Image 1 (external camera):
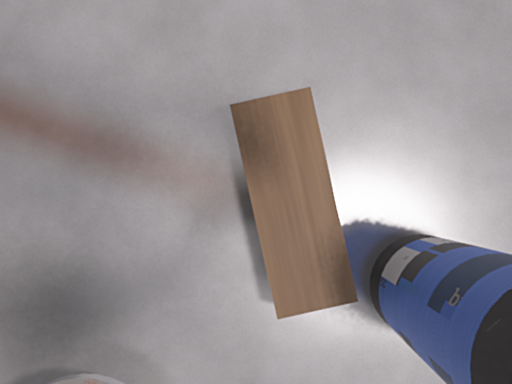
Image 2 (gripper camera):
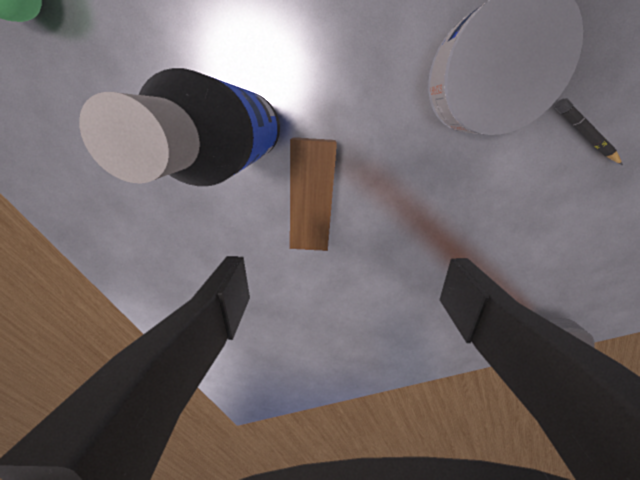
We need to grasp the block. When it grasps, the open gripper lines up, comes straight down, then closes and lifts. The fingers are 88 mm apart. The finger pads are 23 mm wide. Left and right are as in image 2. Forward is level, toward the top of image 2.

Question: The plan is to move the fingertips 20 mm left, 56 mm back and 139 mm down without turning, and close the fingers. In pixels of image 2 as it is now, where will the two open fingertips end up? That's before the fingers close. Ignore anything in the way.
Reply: [272, 244] and [355, 245]

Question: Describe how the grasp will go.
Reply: It's held firmly, and lifts cleanly.
